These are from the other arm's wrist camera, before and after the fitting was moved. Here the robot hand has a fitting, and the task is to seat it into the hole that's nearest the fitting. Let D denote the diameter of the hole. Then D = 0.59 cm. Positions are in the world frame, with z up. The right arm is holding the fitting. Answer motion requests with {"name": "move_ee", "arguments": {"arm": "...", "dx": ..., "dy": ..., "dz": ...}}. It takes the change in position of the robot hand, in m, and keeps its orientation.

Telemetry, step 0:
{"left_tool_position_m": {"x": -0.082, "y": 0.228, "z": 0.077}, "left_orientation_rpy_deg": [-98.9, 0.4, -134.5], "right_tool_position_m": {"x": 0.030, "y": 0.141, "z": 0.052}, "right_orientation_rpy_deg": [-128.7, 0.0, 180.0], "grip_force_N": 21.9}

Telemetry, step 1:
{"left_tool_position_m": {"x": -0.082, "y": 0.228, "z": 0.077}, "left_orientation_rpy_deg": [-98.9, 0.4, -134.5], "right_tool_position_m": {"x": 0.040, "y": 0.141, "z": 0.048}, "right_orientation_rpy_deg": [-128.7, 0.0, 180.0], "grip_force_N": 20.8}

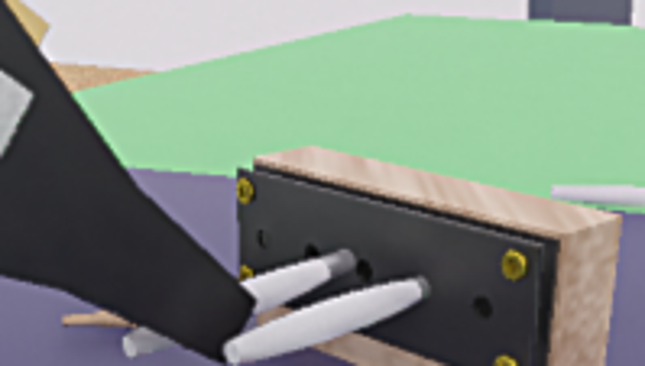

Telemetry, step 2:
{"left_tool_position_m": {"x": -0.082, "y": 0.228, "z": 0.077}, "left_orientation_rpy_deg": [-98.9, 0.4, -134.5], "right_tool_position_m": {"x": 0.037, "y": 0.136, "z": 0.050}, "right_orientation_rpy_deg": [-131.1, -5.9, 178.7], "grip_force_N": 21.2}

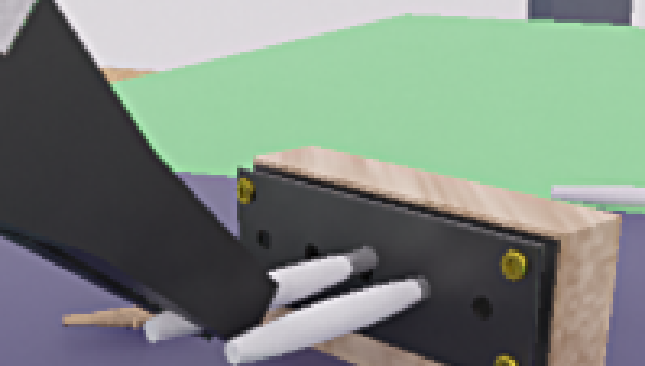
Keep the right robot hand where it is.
{"name": "move_ee", "arguments": {"arm": "right", "dx": 0.000, "dy": 0.000, "dz": 0.000}}
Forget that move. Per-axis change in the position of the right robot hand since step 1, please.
{"x": -0.003, "y": -0.005, "z": 0.002}
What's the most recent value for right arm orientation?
[-131.1, -5.9, 178.7]
